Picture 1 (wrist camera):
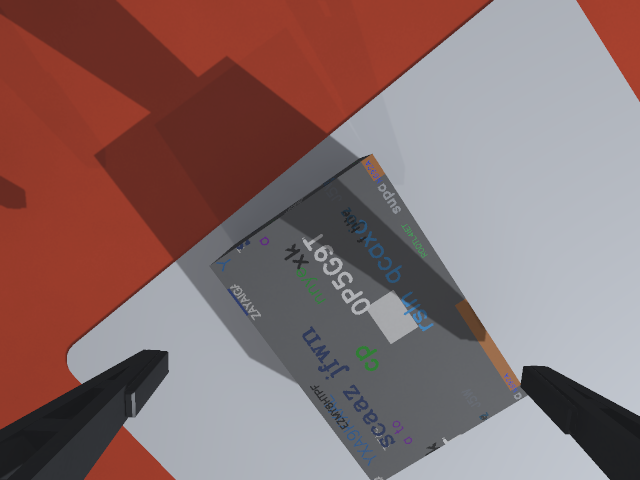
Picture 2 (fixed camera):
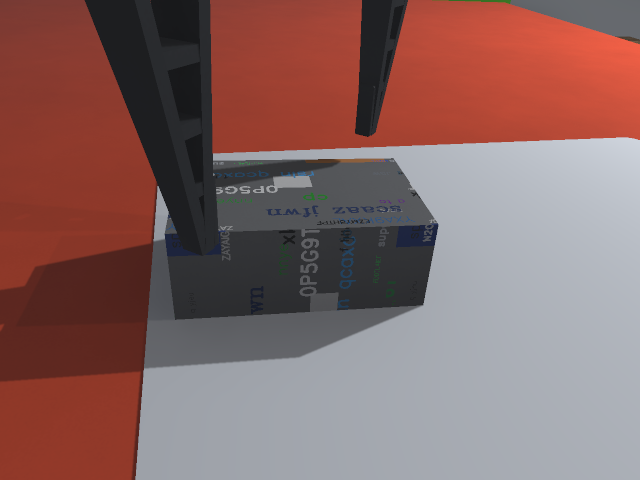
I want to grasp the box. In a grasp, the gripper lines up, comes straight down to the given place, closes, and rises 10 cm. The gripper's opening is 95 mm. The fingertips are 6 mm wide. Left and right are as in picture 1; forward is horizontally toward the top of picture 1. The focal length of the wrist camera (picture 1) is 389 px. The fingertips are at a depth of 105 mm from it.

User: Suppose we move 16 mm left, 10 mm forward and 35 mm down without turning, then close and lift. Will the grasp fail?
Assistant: Yes.

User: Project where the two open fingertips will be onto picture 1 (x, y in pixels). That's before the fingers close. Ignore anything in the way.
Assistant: (158, 288) and (427, 300)

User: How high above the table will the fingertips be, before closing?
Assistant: 9 mm

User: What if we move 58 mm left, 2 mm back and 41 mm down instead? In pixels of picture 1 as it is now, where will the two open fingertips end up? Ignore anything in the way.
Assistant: (53, 314) and (309, 324)

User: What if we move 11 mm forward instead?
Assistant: (166, 321) and (524, 336)

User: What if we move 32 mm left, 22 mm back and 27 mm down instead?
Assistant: (109, 384) and (384, 395)

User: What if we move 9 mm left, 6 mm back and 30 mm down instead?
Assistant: (175, 337) and (448, 349)

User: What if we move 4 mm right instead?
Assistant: (183, 361) and (534, 375)
